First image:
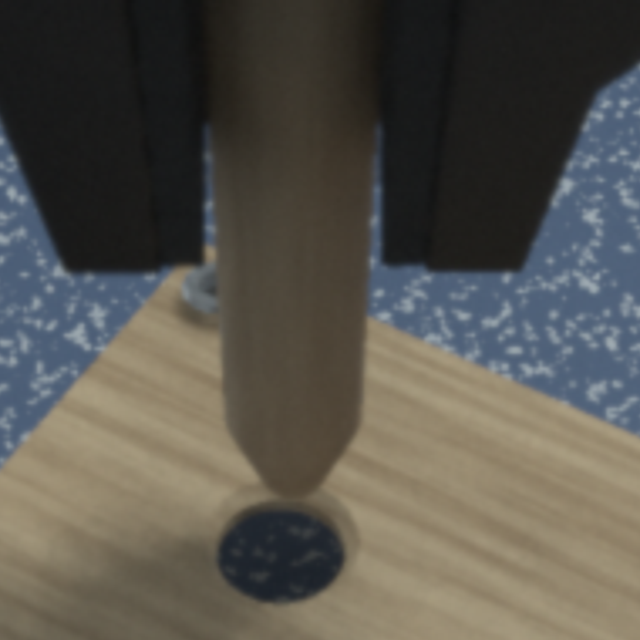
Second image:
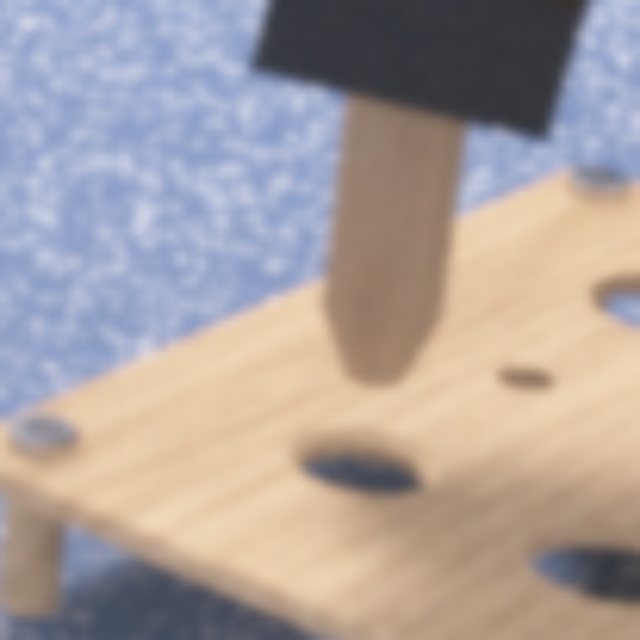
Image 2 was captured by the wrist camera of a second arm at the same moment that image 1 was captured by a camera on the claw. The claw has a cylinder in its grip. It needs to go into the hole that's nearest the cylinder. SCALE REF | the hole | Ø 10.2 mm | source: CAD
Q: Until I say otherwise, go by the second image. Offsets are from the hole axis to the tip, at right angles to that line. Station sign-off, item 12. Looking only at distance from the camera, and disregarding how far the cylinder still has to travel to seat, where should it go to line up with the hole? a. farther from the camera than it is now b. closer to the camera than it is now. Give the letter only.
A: b
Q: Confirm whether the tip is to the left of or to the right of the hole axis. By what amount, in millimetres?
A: 0 mm
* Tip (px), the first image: (293, 473)
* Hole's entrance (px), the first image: (280, 541)
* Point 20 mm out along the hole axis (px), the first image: (277, 327)
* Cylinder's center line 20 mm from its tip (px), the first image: (292, 230)
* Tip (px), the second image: (373, 376)
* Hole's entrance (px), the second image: (364, 460)
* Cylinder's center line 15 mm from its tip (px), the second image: (395, 201)
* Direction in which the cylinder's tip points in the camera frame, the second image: [-0.07, 0.91, 0.40]
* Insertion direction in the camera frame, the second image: [-0.07, 0.91, 0.40]
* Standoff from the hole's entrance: 7 mm
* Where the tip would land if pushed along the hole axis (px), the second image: (363, 454)
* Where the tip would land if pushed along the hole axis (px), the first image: (293, 540)
